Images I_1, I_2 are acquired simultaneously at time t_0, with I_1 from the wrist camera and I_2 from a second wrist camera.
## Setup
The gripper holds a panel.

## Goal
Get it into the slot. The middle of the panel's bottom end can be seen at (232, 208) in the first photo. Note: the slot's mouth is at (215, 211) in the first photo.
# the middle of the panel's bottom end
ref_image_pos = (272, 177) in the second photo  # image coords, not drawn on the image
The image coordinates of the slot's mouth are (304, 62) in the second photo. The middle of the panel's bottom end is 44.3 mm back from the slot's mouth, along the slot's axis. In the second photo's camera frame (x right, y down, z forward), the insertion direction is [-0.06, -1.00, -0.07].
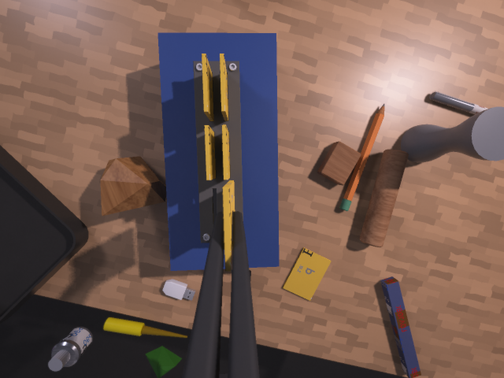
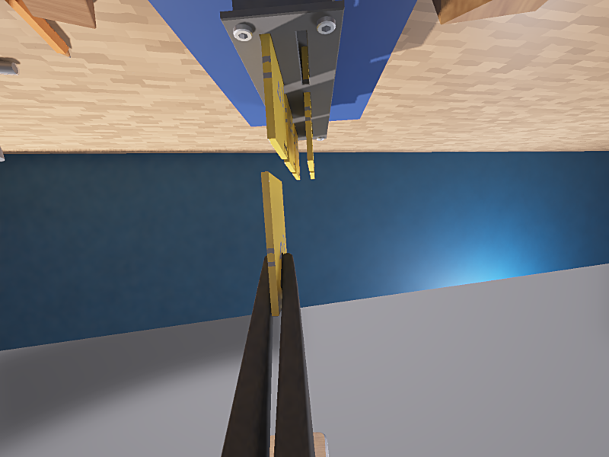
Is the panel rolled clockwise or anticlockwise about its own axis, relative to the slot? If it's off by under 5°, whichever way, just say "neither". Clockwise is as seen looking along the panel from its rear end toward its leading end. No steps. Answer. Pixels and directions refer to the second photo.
neither

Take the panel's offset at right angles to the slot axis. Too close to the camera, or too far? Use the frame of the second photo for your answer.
Too far.

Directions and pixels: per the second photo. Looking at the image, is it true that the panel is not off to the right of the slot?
Yes

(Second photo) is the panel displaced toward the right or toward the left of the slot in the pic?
toward the left
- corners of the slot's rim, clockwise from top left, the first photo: (212, 188), (216, 188), (217, 233), (213, 233)
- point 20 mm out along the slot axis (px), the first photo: (212, 215)
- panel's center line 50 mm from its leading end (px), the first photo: (228, 226)
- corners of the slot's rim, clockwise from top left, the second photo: (296, 31), (306, 30), (309, 84), (302, 84)
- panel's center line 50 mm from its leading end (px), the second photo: (280, 284)
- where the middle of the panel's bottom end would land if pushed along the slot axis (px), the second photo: (266, 77)
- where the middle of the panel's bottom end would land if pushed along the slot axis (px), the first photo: (234, 199)

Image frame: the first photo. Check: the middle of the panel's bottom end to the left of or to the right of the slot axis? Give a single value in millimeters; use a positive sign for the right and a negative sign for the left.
17.0

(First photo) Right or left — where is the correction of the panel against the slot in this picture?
Left

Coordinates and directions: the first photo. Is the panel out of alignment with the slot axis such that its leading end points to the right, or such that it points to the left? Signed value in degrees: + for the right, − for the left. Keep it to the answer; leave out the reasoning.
1
